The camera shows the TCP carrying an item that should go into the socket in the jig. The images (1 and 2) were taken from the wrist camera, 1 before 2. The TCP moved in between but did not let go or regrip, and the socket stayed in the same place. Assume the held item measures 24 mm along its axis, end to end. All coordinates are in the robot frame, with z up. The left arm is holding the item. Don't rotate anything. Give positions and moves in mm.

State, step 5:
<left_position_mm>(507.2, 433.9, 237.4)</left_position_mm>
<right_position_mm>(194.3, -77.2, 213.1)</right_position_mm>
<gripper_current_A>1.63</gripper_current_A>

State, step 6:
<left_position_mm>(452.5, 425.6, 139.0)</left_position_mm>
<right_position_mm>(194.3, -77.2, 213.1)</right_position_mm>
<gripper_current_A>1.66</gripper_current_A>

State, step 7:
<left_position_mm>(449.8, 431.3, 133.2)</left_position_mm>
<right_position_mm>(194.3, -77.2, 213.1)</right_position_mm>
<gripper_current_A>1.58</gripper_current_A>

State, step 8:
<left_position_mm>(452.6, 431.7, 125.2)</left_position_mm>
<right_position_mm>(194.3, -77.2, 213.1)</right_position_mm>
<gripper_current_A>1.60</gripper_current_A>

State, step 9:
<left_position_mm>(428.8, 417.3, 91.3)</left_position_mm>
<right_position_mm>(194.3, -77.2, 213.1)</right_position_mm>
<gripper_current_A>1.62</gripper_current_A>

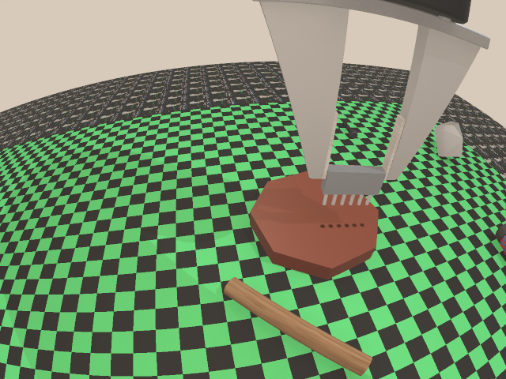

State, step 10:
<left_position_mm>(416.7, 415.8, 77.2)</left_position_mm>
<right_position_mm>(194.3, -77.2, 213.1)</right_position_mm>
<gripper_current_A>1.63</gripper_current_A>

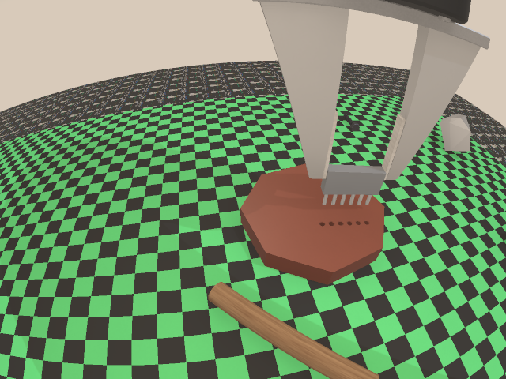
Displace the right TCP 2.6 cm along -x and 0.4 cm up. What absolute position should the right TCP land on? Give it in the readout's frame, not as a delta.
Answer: (168.3, -77.2, 217.1)
